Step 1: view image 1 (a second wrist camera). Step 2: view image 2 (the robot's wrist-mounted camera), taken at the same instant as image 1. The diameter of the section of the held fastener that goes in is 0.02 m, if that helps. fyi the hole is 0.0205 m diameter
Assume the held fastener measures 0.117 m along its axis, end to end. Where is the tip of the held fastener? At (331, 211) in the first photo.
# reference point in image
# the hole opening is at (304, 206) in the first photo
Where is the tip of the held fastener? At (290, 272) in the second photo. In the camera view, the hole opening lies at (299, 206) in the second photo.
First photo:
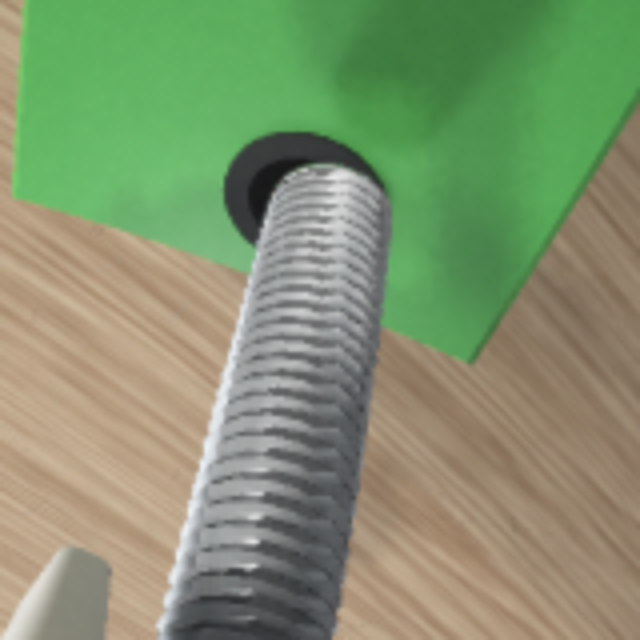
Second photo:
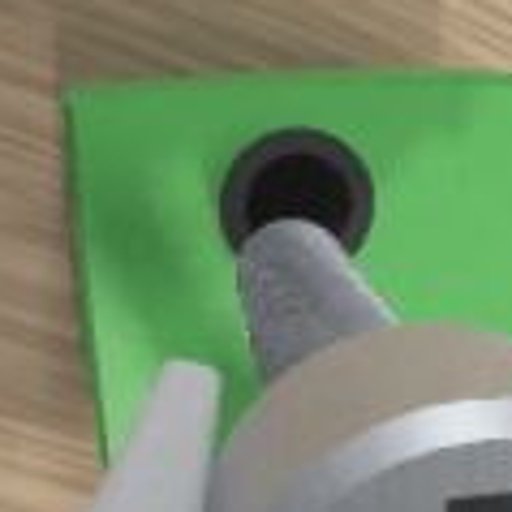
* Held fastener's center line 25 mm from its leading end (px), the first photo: (312, 311)
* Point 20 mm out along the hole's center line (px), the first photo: (276, 272)
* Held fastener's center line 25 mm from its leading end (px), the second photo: (309, 310)
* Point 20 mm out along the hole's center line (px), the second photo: (325, 223)
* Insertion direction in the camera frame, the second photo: [-0.23, -0.39, 0.89]
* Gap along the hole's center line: 11.8 mm
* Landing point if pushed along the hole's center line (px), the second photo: (276, 259)
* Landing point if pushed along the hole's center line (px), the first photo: (345, 174)
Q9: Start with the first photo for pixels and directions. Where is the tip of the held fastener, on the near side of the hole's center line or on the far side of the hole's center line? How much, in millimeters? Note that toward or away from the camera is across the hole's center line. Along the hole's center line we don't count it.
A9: 9.9 mm to the near side
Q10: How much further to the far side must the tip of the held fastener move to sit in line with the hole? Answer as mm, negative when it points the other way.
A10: 9.9
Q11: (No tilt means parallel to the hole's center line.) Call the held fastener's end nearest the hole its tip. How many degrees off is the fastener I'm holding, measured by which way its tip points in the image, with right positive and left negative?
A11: -6°
